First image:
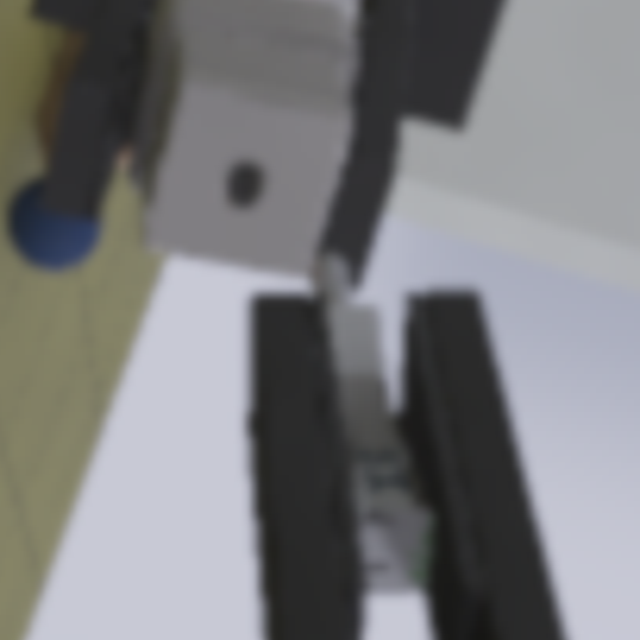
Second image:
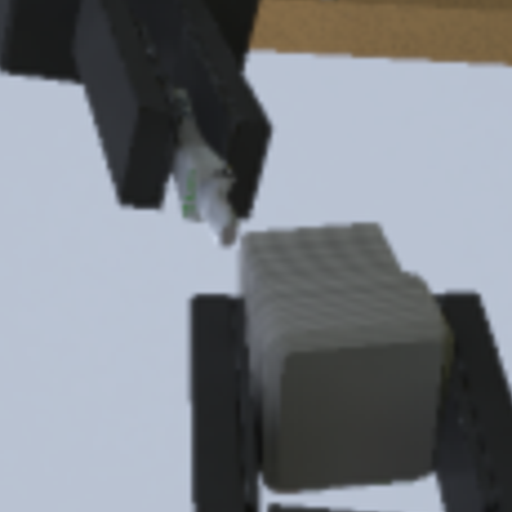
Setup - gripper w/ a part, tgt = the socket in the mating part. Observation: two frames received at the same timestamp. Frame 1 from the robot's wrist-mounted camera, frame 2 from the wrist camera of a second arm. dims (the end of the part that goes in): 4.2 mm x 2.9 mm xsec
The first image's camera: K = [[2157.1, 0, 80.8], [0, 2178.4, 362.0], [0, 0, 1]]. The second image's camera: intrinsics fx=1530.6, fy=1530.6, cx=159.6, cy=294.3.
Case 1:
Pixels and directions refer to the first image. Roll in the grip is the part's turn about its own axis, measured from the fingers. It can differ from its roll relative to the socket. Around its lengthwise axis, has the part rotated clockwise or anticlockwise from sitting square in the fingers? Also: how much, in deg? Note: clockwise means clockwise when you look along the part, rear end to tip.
Hard to tell from this view: probably between 18° clockwise and 13° anticlockwise. A closer look or another angle would help.
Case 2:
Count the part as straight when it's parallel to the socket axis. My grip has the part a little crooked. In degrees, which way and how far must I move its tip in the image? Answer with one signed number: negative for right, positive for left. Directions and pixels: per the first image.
-3°
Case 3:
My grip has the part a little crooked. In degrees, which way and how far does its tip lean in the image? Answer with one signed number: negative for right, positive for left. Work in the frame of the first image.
3°
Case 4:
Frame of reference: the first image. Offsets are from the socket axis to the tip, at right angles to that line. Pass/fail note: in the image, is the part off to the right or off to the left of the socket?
Off to the right
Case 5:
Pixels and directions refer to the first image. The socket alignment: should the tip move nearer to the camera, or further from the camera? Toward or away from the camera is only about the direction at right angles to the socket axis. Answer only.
Nearer
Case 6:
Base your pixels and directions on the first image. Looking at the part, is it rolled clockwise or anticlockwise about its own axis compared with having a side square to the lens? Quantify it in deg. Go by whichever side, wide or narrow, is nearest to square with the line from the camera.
Hard to tell from this view: probably between 39° clockwise and 4° clockwise. I'd look again from closer, or from another side.
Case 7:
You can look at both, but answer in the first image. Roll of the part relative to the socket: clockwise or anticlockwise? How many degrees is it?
Hard to tell from this view: somewhere between 10° clockwise and 21° anticlockwise. A closer look or another angle would help.
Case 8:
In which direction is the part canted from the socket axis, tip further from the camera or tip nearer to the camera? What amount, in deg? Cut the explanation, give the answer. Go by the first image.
3° nearer
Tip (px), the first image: (326, 269)
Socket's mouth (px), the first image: (244, 185)
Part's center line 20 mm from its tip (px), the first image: (357, 407)
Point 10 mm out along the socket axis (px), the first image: (248, 238)
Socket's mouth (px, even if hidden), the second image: (307, 291)
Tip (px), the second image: (228, 235)
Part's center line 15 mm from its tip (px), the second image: (200, 181)
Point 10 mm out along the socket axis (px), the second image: (289, 247)
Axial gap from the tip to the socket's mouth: 13.3 mm
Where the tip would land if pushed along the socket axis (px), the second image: (249, 294)
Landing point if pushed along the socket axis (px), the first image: (316, 197)
